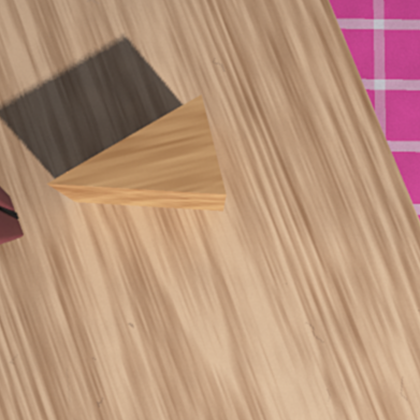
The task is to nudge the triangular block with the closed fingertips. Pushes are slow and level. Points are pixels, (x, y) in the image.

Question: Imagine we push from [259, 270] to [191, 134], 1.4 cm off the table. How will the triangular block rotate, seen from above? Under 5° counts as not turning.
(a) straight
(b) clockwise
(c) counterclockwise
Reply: c
